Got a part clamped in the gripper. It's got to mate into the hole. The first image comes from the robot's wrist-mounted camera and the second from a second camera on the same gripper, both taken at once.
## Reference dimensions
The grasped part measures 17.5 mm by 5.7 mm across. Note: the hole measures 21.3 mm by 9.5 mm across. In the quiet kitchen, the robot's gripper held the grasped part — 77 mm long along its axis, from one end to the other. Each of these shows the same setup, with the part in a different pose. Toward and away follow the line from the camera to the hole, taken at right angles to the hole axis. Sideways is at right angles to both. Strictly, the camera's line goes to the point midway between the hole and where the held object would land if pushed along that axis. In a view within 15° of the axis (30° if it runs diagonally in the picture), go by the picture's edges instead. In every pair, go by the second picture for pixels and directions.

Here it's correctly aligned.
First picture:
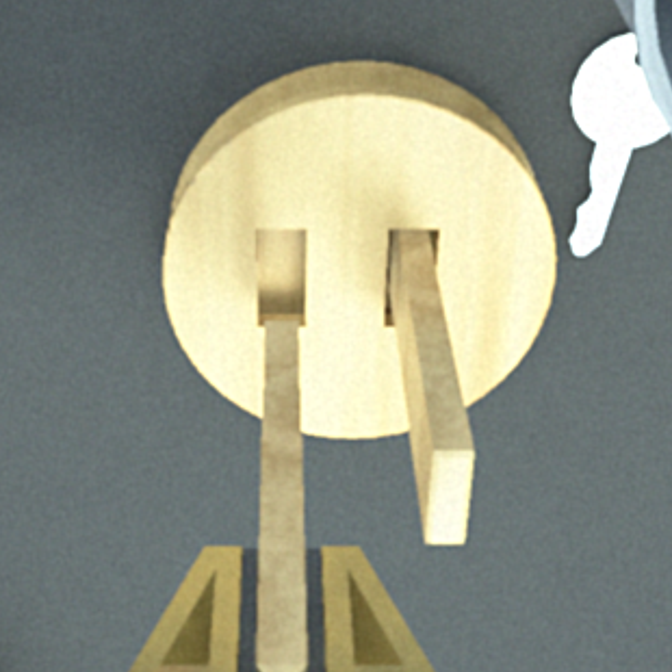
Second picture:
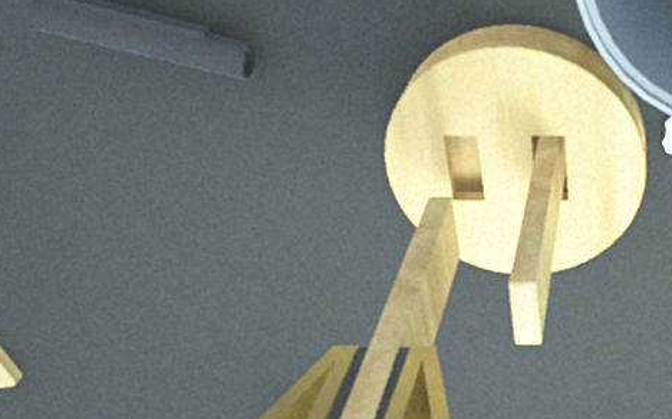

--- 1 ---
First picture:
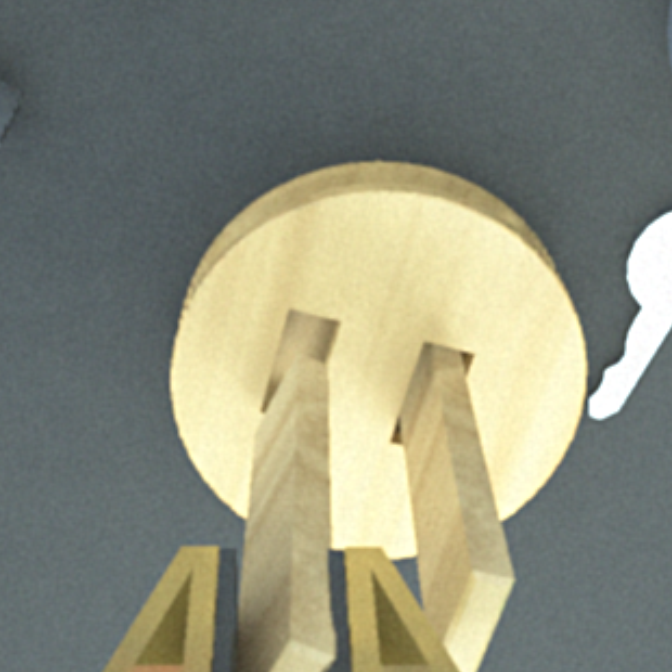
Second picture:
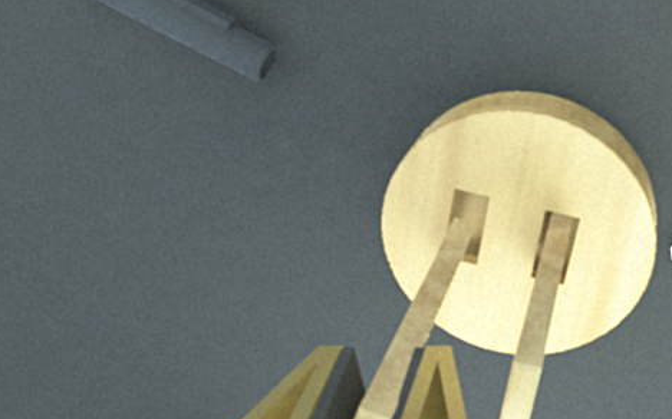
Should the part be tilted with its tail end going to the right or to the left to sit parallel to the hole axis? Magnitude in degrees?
0.0°
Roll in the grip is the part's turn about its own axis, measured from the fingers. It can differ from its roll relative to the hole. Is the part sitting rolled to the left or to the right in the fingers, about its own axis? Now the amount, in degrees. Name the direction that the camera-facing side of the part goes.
Right, 25.4°
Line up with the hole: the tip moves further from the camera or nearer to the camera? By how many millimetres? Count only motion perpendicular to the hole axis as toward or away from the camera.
Nearer, 2.3 mm
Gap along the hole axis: 7.9 mm

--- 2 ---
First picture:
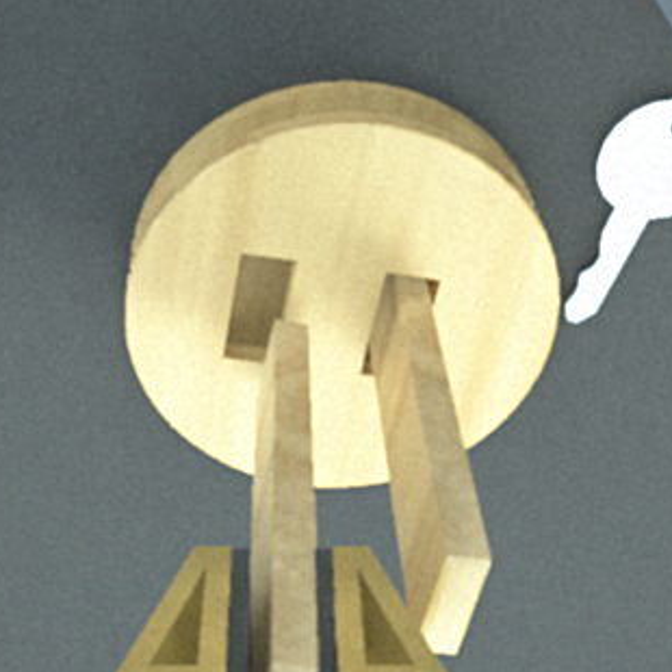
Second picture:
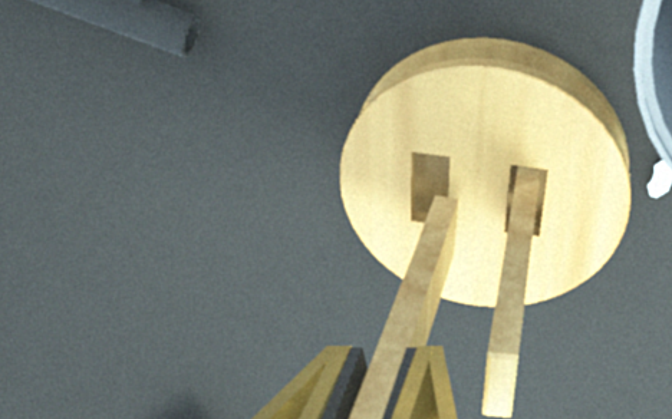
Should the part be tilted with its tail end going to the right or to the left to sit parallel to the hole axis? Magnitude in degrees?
Right, 2.3°
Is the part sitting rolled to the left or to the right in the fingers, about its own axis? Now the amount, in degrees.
Right, 11.1°
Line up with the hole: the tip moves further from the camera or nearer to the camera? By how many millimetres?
Nearer, 5.6 mm
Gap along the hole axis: 4.8 mm

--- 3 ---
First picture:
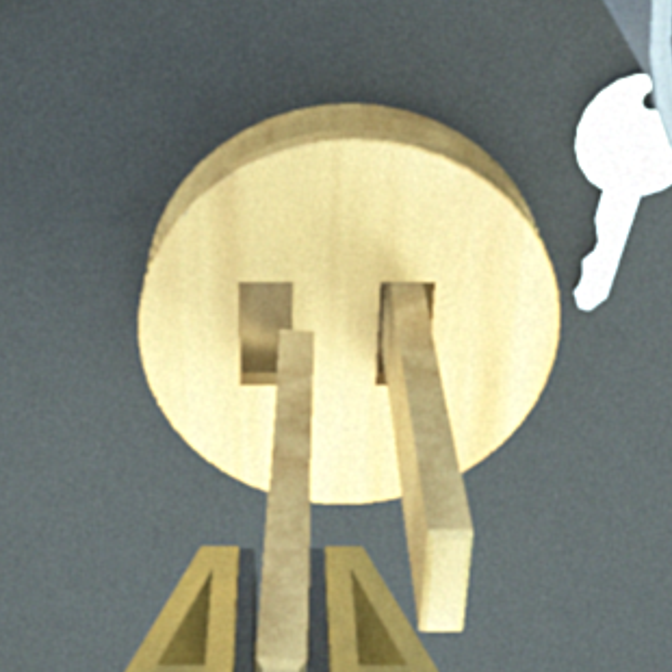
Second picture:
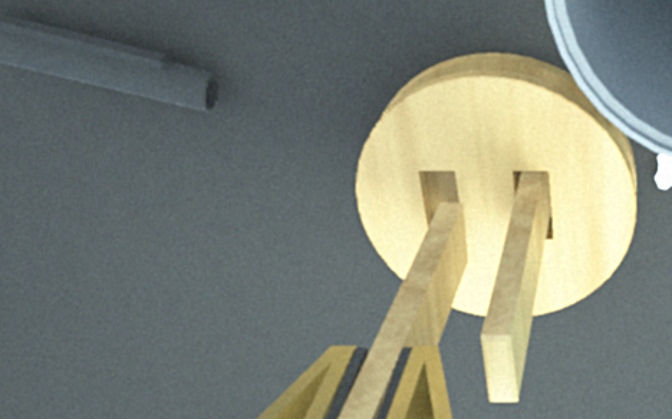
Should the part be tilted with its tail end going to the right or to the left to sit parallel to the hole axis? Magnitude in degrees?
Right, 1.9°
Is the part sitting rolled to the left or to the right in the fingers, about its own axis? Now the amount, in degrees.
Right, 2.2°
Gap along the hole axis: 9.2 mm

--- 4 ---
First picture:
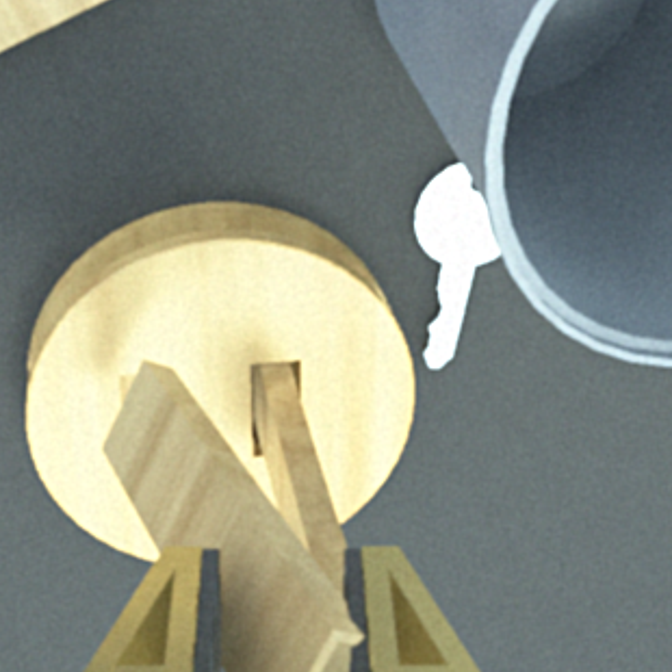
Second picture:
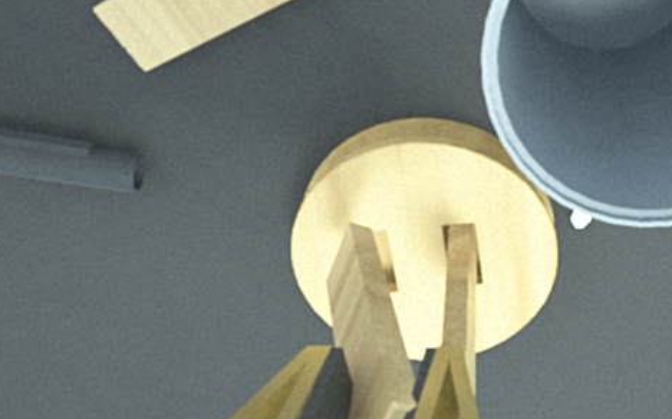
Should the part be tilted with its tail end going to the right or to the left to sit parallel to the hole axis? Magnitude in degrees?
Left, 11.5°
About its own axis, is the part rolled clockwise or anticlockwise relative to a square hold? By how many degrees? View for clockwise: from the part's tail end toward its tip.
Clockwise, 28.3°
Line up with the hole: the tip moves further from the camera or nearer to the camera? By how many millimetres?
Further, 13.4 mm
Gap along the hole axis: 17.9 mm
